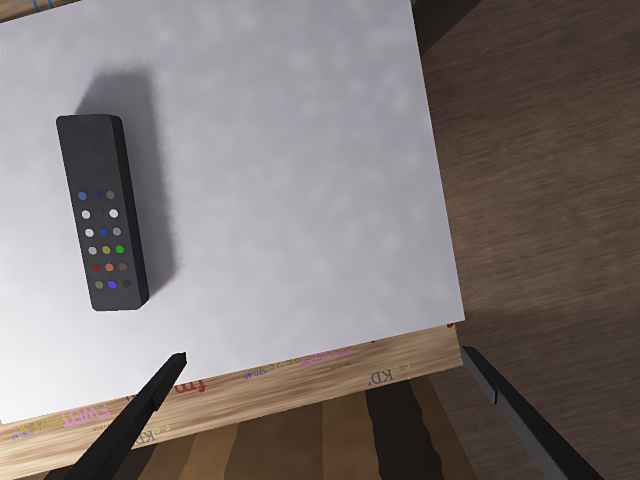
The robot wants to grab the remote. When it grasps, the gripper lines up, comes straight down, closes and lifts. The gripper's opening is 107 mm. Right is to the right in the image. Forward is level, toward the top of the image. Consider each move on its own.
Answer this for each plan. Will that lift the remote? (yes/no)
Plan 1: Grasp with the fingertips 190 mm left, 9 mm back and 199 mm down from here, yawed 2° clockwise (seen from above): yes
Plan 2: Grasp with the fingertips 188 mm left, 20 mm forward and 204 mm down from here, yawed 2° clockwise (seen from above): yes
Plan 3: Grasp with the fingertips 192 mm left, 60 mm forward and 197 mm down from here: yes
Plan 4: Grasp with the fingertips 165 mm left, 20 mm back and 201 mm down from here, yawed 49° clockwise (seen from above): no
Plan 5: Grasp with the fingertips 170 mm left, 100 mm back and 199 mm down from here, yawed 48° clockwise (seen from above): no
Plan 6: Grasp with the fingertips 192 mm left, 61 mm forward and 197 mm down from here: yes
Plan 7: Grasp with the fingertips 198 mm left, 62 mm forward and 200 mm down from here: yes
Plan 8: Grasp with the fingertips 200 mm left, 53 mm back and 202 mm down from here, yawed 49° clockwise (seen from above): no
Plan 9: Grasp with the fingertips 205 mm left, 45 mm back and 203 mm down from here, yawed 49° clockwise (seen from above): no
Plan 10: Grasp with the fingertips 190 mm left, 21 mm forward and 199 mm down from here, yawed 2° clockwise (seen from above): yes
